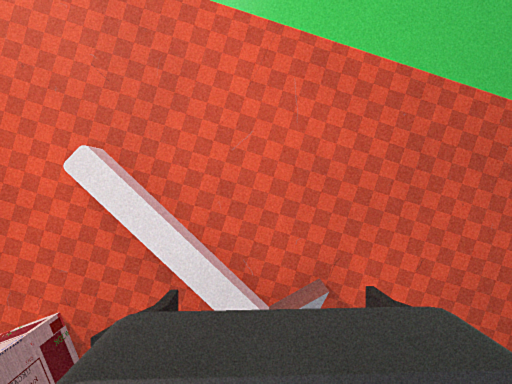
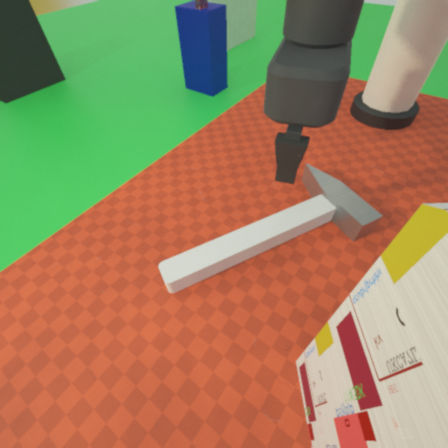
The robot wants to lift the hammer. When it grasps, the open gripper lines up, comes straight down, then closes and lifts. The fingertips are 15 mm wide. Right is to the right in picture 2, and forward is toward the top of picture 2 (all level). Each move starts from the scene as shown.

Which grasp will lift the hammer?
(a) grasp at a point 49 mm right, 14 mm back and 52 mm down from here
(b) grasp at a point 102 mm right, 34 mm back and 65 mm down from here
(a)
